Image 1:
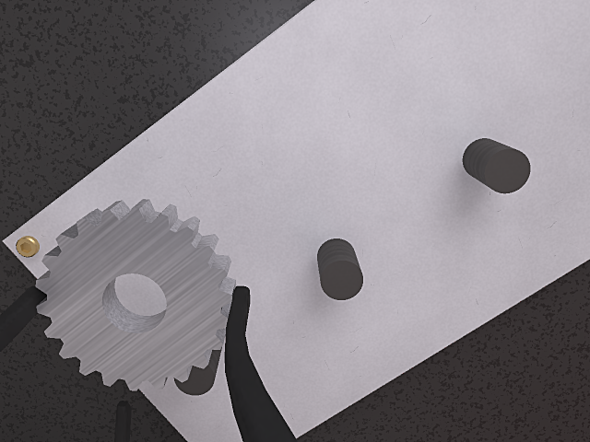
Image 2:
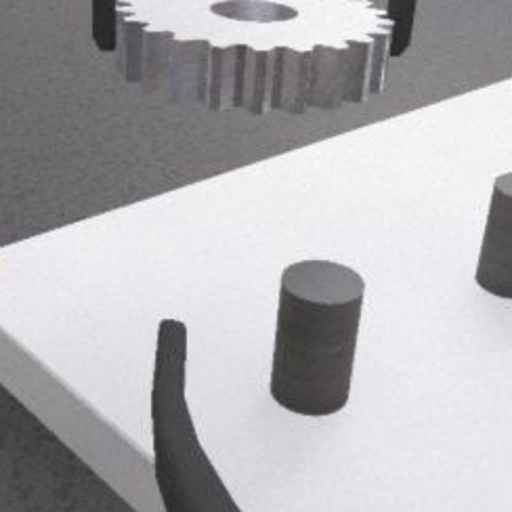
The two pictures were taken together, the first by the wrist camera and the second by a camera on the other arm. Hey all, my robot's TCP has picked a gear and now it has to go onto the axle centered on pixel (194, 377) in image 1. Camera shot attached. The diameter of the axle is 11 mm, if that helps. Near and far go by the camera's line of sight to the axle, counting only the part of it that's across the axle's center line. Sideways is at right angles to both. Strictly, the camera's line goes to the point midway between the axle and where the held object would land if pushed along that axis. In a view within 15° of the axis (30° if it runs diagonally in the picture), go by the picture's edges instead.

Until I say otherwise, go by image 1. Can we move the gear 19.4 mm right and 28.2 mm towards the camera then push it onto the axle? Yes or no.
No. That move goes the wrong way. Shift the gear 19.4 mm right and 28.2 mm away from the camera. Then push it straight on.
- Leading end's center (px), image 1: [144, 288]
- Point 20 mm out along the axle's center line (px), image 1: [180, 424]
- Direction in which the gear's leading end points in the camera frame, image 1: [0.00, -0.26, 0.97]
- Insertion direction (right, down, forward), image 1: [0.00, -0.29, 0.96]
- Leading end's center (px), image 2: [249, 67]
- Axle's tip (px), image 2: [322, 280]
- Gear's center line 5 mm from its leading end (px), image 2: [252, 35]
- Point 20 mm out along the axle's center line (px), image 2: [340, 140]
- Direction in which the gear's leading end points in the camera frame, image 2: [-0.05, 0.90, 0.43]
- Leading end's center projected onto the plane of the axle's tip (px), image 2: [242, 170]
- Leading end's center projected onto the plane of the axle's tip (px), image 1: [161, 261]
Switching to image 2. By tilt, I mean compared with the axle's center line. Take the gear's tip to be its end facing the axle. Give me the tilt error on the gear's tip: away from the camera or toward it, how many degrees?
Toward the camera, 1.8°
